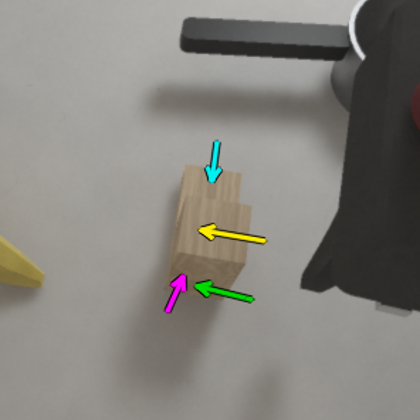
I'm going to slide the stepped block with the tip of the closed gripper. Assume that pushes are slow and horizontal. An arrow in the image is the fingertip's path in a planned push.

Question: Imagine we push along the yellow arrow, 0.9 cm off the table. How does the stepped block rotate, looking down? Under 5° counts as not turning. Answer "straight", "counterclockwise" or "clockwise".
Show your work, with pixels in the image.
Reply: The push goes from (263, 240) to (201, 230).
In the image, it goes mostly left.
The center of mass is at (205, 237). Projected to the push's height, it's at (201, 247).
The push's line passes above the center of mass.
Pushing left, above the center of mass, turns it counterclockwise.
Answer: counterclockwise
